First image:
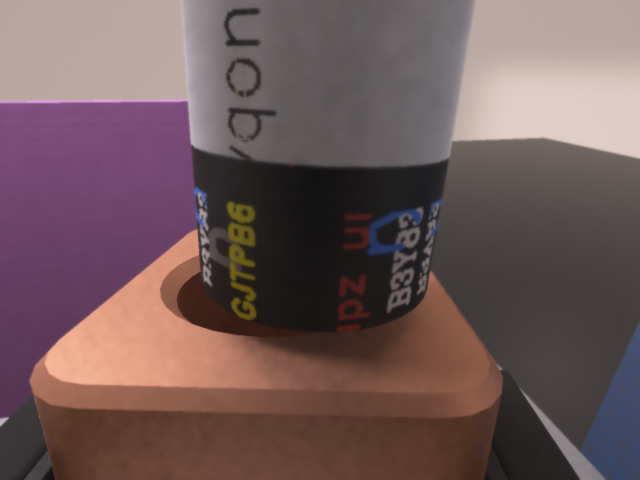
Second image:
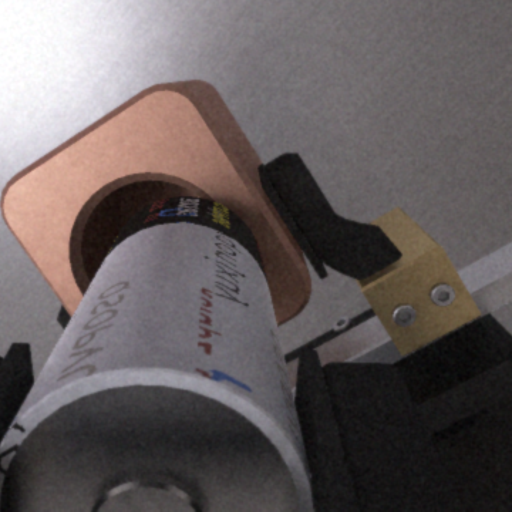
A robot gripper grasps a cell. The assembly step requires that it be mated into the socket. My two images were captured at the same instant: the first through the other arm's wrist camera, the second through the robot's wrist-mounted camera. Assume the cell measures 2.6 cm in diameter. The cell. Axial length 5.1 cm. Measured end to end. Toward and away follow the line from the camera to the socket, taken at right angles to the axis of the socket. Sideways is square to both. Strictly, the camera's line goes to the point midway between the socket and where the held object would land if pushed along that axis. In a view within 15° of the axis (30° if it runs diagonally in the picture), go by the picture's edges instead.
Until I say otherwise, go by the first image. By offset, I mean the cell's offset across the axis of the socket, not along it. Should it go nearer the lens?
No
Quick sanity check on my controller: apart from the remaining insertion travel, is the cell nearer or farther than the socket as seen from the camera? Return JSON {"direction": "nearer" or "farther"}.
{"direction": "nearer"}
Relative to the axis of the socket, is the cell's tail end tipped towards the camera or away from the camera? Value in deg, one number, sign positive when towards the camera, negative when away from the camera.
3
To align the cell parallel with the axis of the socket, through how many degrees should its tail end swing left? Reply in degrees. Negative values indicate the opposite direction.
1
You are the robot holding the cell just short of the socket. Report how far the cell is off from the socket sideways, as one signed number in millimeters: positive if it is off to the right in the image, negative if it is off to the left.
+4.3 mm
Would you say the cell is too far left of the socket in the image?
No
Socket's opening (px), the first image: x=281, y=274
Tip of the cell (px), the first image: x=314, y=271
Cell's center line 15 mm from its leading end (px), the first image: x=321, y=142
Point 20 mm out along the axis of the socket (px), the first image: x=279, y=117
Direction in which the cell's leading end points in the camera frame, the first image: [-0.05, 0.93, 0.35]
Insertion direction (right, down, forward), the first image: [-0.02, 0.95, 0.31]
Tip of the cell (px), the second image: x=186, y=269
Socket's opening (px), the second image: x=152, y=255
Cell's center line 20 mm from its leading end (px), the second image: x=177, y=327
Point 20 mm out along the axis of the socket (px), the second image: x=127, y=304
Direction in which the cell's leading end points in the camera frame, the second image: [0.01, -0.21, 0.98]
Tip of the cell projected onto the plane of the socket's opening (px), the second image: x=188, y=263
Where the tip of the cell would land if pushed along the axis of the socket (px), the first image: x=314, y=290
